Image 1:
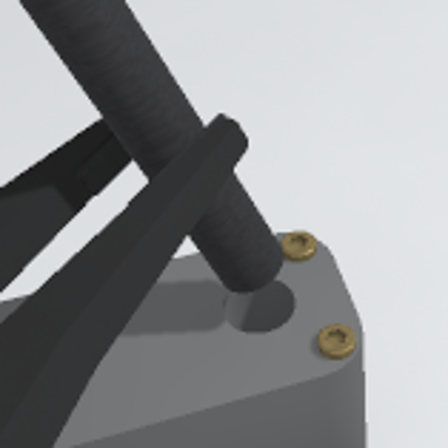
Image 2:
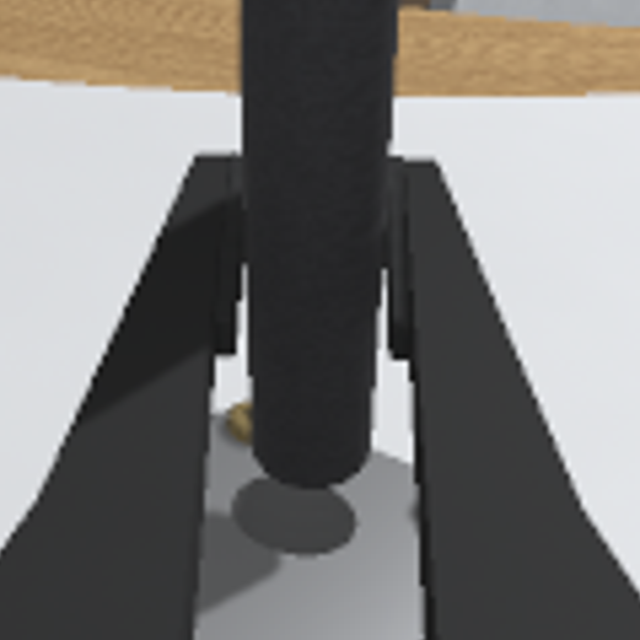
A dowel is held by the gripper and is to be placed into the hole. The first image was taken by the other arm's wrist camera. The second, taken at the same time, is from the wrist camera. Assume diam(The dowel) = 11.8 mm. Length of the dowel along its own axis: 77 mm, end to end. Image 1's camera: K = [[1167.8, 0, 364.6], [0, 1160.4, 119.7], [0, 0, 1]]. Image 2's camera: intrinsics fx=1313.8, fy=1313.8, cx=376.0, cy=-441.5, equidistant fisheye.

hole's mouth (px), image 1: (258, 304)
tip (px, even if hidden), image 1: (254, 268)
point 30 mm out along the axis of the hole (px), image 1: (244, 183)
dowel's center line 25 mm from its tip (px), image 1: (192, 177)
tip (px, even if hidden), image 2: (311, 448)
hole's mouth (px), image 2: (294, 514)
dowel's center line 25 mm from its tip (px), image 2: (313, 294)
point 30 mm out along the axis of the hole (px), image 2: (350, 291)
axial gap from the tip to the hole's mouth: 0.97 cm
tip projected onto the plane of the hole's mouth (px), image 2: (294, 514)
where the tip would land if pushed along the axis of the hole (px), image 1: (258, 304)
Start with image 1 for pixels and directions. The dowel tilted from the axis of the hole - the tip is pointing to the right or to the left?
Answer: right
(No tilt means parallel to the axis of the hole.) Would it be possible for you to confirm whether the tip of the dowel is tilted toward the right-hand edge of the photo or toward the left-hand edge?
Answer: It is tilted toward the right-hand edge.
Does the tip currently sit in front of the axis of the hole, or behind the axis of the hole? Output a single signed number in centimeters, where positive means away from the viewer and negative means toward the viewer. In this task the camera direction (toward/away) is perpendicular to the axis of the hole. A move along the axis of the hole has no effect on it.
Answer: 0.00
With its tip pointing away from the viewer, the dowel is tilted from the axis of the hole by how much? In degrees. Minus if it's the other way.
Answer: 2
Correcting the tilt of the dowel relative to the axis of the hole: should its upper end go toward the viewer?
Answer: no
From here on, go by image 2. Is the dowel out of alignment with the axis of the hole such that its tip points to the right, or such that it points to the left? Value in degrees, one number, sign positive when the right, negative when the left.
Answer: 7
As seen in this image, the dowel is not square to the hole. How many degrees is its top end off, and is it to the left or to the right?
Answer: 7 degrees, to the left
